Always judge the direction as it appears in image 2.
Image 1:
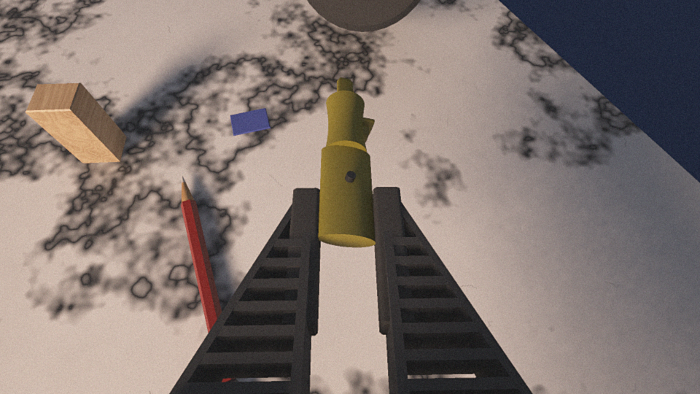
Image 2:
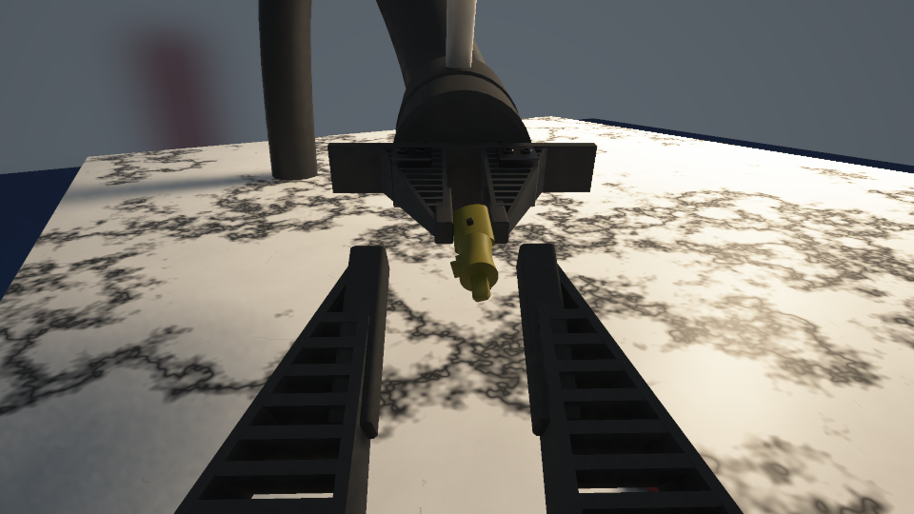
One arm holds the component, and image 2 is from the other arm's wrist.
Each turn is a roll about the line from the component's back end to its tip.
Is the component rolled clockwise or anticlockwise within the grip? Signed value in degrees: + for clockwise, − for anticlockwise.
-15
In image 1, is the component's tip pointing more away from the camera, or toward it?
Away
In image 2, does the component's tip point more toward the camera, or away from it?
Toward
